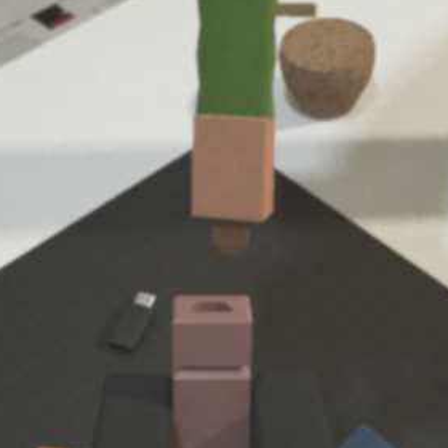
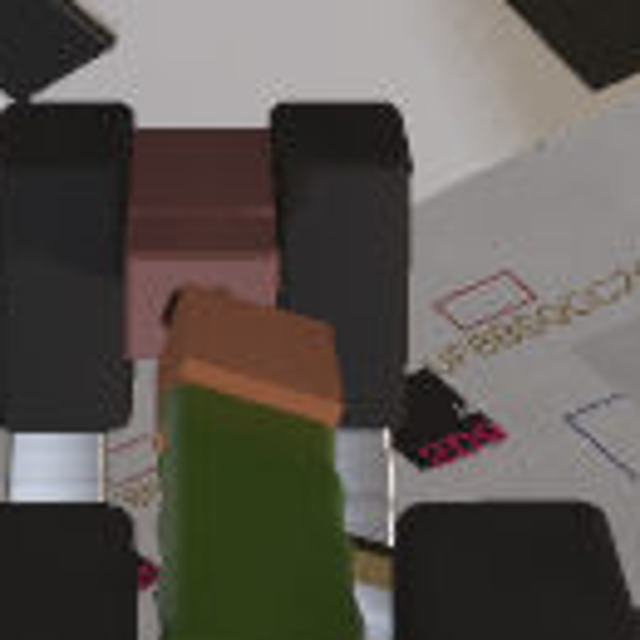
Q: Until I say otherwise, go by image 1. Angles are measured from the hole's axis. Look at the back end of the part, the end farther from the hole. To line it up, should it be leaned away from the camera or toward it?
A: Toward it
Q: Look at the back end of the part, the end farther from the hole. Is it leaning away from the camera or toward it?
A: Away
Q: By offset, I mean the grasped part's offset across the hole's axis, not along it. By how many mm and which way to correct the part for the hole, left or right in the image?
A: 2.3 mm left
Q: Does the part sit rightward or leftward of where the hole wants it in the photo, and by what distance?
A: Rightward, 2.3 mm
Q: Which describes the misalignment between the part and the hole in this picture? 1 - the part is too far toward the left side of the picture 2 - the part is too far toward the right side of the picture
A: 2
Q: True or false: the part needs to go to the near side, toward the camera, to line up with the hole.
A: True
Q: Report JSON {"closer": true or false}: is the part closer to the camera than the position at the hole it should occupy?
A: {"closer": false}
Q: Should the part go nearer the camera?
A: Yes
